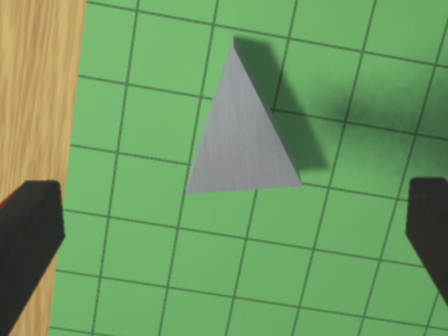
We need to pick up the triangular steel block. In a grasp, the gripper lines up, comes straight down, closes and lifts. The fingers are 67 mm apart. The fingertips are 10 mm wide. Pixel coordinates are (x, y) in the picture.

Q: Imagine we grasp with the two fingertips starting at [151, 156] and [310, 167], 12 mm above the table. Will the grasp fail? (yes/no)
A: no
